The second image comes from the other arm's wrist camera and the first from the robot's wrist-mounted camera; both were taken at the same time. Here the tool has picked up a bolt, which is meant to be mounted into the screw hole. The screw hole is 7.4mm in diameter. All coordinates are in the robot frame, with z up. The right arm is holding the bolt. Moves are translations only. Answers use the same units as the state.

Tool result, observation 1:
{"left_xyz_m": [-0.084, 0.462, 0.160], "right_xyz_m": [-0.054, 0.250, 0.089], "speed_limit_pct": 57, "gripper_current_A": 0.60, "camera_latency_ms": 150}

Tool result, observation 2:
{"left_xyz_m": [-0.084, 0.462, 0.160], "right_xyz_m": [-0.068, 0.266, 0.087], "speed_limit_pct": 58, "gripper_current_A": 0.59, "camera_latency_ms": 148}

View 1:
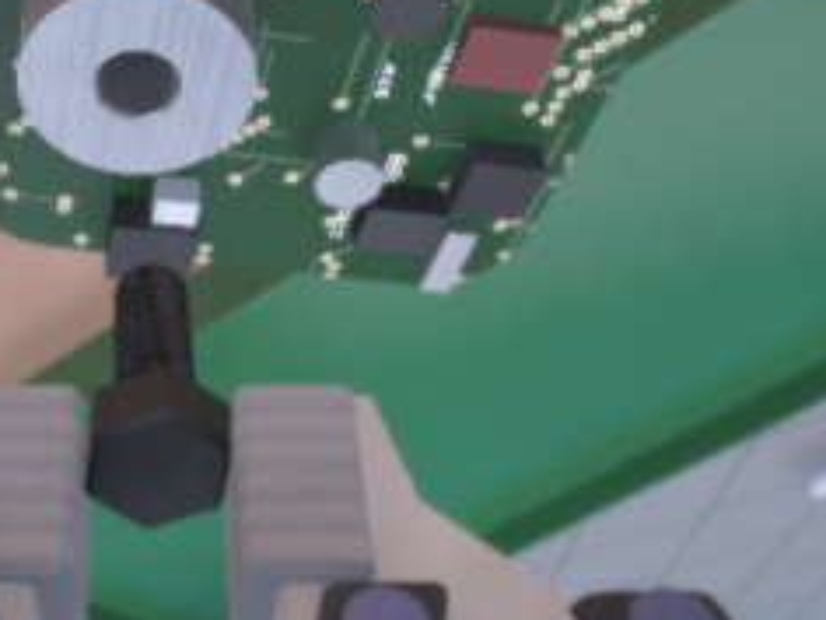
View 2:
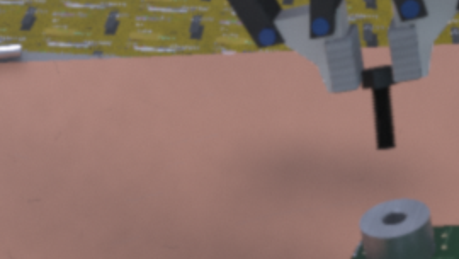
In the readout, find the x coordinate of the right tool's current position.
-0.068 m

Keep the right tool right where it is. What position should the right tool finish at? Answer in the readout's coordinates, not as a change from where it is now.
[-0.068, 0.266, 0.087]

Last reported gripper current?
0.59 A
